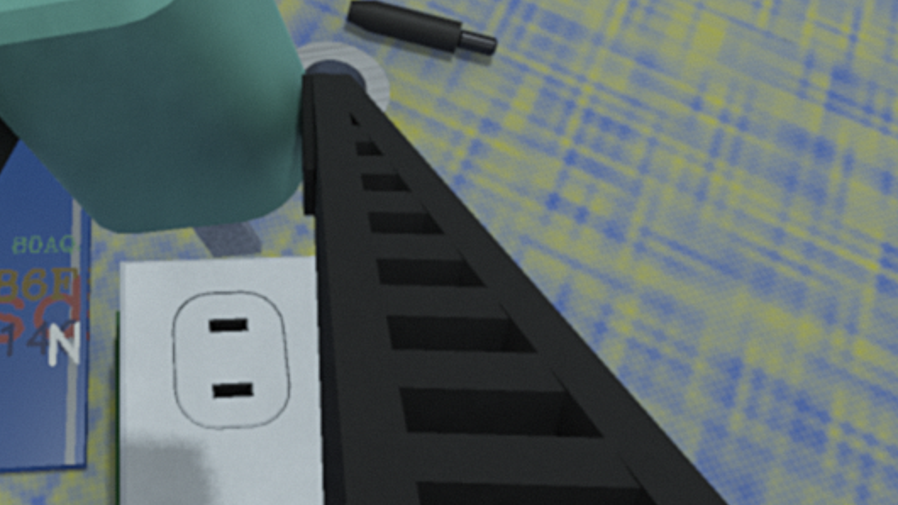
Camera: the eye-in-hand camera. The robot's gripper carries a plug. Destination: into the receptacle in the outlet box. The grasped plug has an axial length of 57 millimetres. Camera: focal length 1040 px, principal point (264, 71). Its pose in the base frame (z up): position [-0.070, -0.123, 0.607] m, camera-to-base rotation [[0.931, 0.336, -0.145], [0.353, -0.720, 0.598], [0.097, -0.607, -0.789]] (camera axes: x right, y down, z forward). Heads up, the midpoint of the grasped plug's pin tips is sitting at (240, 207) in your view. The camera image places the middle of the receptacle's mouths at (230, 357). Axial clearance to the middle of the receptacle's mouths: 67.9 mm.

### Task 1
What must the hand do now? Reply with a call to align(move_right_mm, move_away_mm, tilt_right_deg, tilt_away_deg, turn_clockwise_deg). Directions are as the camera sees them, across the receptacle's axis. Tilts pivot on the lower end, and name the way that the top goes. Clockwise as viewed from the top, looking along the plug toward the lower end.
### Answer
align(2.4, 7.6, 21, 5, -6)

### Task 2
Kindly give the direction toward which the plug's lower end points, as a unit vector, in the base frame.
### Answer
[0.33, 0.16, -0.93]

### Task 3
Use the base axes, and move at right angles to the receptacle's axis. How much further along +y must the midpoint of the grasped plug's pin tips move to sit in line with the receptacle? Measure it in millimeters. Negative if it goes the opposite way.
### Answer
7.9

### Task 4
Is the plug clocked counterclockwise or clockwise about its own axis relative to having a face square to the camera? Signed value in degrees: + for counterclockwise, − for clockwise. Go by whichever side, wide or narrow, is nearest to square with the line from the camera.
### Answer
-30

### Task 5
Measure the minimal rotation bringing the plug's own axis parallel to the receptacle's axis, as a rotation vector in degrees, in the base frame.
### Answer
[-10, 19, 0]

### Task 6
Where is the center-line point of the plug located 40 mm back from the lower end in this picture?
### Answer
(126, 27)

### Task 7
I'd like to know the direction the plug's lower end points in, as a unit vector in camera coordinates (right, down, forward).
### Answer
[0.27, 0.56, 0.78]

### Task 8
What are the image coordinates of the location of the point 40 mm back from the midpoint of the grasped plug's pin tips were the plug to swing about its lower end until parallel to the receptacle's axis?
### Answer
(271, 8)

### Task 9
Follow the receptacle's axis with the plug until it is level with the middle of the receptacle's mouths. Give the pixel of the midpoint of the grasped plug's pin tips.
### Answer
(211, 394)
